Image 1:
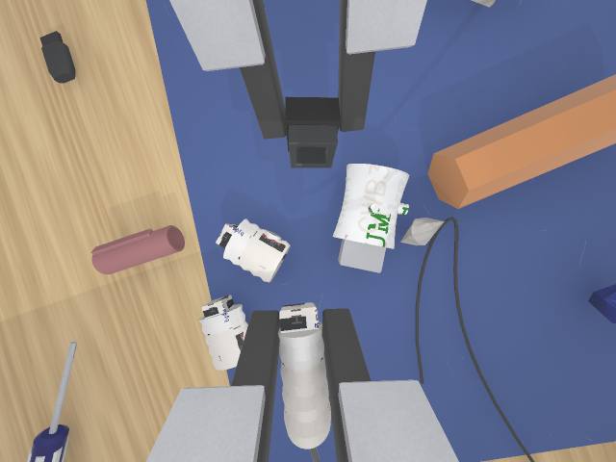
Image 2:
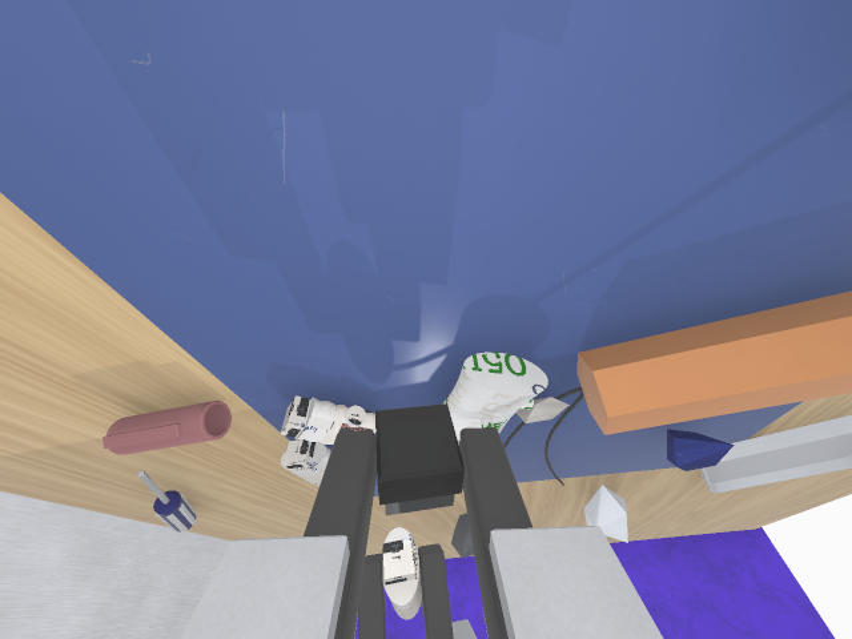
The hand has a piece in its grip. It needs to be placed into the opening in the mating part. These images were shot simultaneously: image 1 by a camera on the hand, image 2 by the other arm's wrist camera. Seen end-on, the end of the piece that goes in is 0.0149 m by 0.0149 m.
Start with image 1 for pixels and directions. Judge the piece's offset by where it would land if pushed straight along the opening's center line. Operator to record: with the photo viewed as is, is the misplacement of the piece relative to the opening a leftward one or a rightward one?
Leftward
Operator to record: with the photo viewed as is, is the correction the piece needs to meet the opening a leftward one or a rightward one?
Rightward
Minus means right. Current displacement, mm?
7 mm
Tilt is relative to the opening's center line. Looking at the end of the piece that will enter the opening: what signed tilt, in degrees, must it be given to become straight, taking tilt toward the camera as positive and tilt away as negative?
-3.5°
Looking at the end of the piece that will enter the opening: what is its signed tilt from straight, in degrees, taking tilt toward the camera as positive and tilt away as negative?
3.5°
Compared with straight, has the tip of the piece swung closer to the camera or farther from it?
closer
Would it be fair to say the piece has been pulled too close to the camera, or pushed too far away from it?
pushed
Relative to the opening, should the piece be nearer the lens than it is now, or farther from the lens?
Nearer
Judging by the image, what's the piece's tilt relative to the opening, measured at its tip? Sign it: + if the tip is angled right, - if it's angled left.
-5.0°
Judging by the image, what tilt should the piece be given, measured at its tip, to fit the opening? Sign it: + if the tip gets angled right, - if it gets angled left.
5.0°
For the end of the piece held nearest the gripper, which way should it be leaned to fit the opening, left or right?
left
